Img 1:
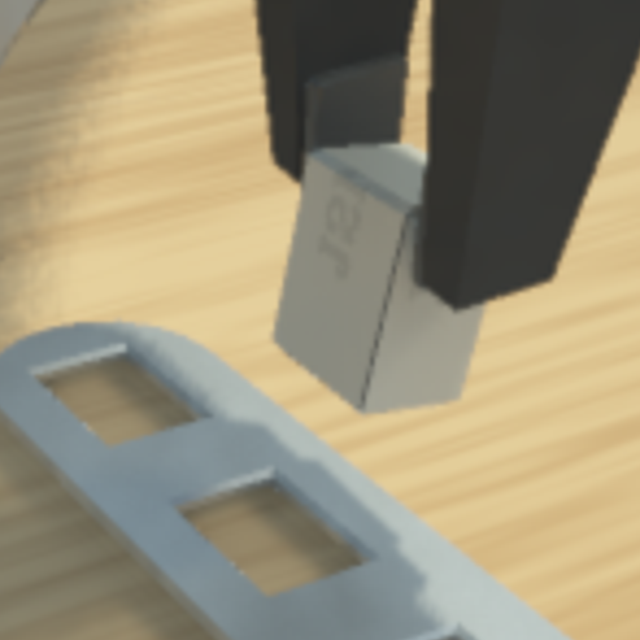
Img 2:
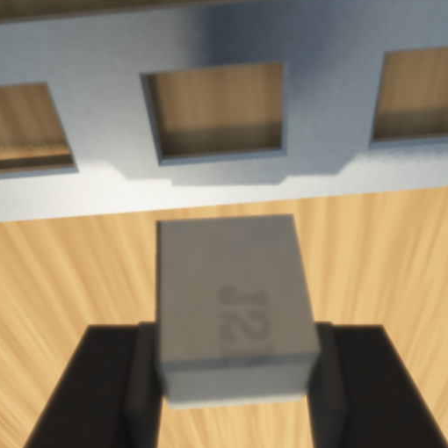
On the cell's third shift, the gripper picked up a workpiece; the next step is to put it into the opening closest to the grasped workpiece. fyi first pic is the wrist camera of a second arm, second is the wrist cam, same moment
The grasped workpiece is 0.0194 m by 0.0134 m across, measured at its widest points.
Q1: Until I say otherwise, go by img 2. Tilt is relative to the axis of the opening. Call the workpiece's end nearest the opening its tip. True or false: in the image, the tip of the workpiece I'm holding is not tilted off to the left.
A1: False

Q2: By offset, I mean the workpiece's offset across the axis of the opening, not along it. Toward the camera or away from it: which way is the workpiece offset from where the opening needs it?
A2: Away

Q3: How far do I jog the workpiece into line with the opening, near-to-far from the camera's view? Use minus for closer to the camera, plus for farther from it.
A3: -10.1 mm

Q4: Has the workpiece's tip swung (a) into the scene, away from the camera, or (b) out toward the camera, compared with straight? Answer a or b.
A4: b

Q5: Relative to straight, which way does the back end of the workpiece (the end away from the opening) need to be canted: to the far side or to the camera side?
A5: Camera side

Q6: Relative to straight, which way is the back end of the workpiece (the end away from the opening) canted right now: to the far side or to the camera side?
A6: Far side

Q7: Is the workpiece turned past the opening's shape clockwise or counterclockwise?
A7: clockwise
